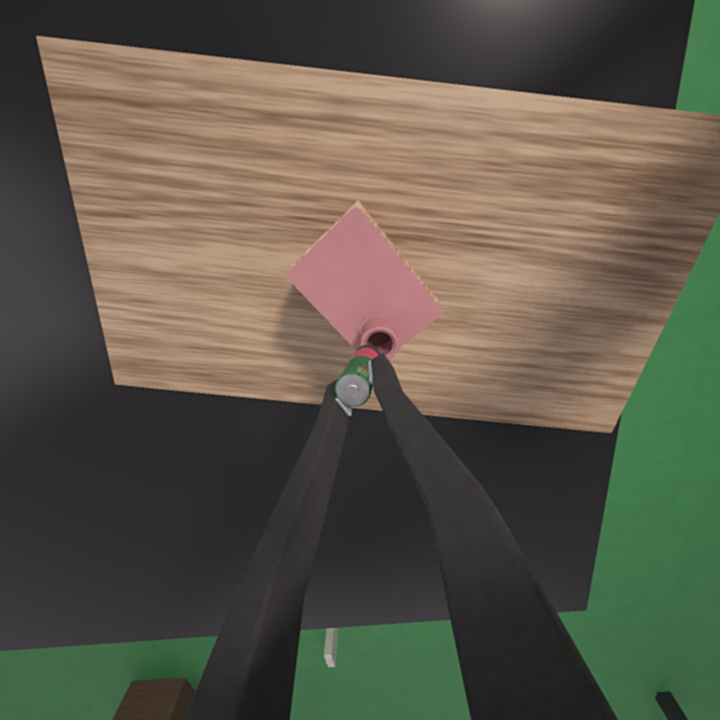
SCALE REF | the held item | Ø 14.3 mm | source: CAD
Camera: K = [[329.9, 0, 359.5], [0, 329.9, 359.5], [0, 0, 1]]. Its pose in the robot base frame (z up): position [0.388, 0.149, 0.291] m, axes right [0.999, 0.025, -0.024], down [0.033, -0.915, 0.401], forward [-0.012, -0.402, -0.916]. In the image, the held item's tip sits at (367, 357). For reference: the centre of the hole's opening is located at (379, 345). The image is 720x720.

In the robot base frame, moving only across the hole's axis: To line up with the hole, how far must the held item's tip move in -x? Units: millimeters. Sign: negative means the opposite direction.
-6.3

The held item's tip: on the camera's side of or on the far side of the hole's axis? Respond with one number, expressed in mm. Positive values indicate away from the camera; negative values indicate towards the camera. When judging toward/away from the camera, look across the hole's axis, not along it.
3.4

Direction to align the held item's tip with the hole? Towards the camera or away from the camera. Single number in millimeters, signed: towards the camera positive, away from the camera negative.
3.4

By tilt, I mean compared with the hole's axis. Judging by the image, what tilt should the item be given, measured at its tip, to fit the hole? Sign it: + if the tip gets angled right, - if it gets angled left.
-6°

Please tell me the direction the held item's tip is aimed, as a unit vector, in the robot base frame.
[0.12, -0.14, -0.98]

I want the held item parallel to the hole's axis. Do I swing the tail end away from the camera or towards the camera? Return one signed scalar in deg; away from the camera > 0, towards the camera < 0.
9

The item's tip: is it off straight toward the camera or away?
Away, by 9°.

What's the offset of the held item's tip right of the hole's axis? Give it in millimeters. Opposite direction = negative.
-6.6

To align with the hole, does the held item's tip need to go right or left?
right

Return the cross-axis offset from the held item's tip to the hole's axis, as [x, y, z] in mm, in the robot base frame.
[6.3, 3.9, 0.0]
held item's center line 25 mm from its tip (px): (361, 371)
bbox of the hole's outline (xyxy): [366, 332, 393, 357]
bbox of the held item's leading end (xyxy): [354, 344, 381, 370]
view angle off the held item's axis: 16°
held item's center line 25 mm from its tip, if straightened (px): (367, 378)
